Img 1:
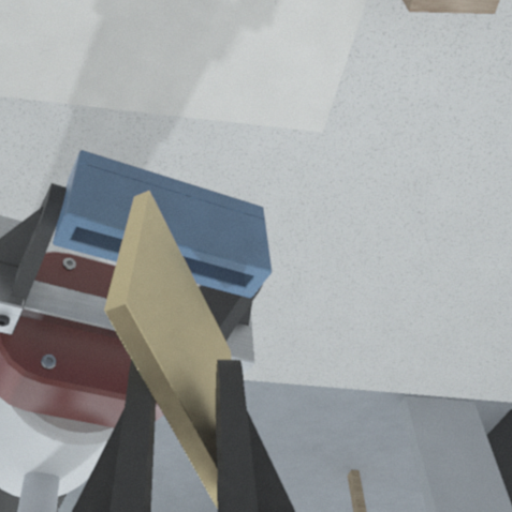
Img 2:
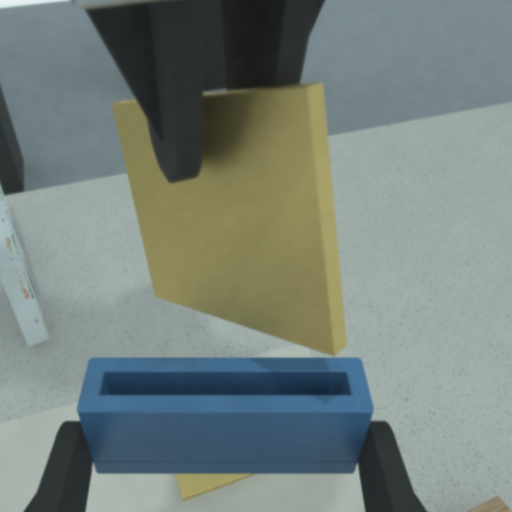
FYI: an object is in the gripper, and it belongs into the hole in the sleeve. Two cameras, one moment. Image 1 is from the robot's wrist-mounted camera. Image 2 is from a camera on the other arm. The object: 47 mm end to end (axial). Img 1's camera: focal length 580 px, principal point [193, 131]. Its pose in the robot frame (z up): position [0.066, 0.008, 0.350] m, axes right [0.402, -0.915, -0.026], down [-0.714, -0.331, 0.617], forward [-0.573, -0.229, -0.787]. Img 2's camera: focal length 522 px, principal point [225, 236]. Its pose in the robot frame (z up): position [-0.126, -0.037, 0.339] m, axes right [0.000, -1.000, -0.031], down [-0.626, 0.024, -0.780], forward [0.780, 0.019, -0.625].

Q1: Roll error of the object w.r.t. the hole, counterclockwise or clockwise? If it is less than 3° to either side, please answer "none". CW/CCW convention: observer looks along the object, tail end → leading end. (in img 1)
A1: Clockwise
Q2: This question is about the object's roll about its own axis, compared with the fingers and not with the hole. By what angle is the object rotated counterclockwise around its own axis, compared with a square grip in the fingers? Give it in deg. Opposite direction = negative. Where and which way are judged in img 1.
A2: 25
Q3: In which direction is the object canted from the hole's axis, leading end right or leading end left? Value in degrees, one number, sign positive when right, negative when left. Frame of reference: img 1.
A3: 2
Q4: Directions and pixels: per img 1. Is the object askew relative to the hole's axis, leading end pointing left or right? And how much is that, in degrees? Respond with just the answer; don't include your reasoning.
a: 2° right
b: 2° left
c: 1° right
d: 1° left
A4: a
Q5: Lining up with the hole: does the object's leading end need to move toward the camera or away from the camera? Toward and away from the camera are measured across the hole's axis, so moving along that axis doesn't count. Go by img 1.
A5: Away
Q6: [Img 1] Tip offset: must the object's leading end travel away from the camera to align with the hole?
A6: Yes
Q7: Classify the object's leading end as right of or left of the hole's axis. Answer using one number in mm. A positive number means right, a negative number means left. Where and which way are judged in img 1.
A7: 5
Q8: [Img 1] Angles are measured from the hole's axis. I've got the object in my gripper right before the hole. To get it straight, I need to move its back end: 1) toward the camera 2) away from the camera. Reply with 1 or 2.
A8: 2
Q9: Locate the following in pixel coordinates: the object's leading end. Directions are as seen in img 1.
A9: [184, 277]
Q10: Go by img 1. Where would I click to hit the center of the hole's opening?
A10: [165, 259]
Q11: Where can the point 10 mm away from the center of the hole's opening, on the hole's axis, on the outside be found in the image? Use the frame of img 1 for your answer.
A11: [163, 288]
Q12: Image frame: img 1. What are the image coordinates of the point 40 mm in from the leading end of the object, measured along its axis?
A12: [179, 389]
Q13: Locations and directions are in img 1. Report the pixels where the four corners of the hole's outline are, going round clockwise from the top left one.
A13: [76, 227], [254, 276], [245, 288], [70, 240]
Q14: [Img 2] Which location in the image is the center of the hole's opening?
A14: [225, 382]
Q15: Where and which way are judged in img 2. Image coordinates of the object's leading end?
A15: [237, 318]
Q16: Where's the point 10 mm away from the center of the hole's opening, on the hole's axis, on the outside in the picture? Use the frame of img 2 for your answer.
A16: [225, 352]
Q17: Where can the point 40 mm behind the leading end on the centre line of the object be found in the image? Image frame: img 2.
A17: [205, 133]
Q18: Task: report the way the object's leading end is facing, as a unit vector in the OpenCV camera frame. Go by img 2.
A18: [0.16, 0.93, 0.33]
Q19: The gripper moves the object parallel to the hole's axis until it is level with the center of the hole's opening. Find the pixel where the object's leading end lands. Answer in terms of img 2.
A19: [236, 351]
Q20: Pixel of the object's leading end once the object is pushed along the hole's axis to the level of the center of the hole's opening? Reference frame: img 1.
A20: [185, 243]
